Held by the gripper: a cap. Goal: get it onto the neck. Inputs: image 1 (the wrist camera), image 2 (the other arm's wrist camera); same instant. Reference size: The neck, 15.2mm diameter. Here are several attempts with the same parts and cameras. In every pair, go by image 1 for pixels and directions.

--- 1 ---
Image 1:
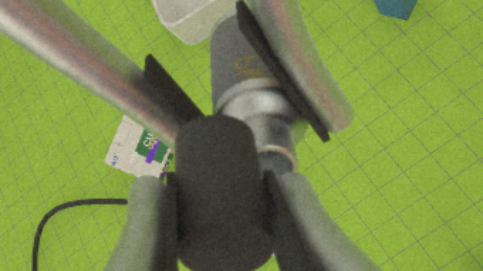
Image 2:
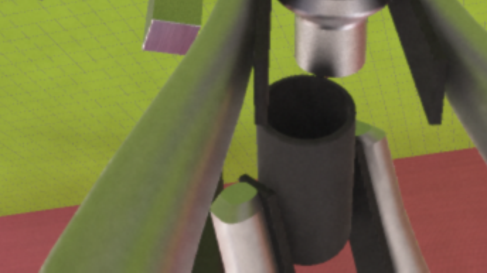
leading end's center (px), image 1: (214, 143)
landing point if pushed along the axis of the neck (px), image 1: (214, 141)
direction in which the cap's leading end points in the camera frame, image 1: [0.00, -0.67, 0.74]
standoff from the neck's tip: 0.8 mm

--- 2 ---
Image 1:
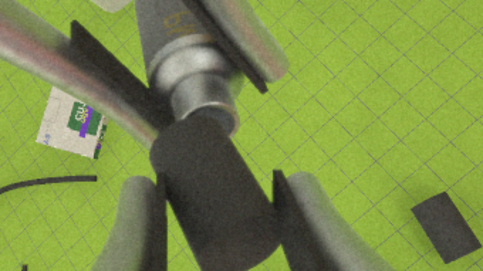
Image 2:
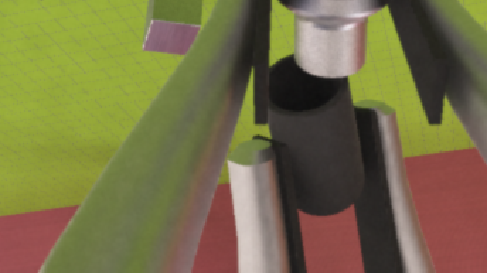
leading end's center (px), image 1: (186, 145)
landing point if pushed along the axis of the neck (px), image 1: (184, 133)
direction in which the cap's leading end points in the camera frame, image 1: [-0.34, -0.64, 0.69]
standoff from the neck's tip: 4.2 mm

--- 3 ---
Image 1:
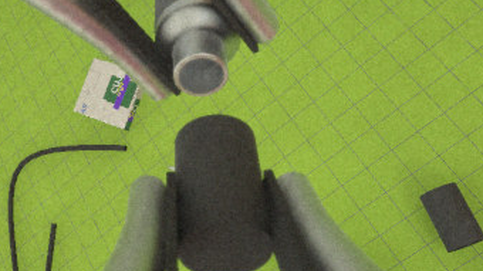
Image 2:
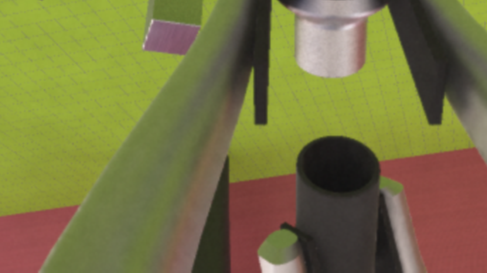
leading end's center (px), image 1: (214, 143)
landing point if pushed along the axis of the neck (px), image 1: (207, 70)
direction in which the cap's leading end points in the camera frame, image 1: [-0.01, -0.68, 0.73]
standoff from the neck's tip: 27.4 mm

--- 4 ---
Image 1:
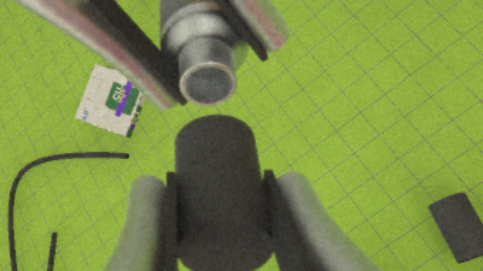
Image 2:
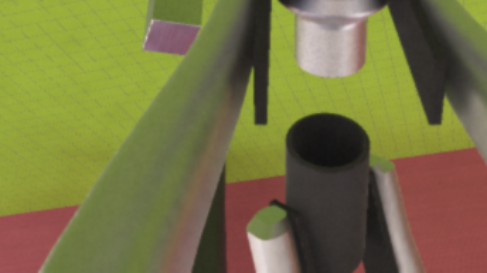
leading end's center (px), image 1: (214, 143)
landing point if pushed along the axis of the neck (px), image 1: (208, 85)
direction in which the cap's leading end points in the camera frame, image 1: [0.00, -0.67, 0.74]
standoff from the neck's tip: 21.4 mm
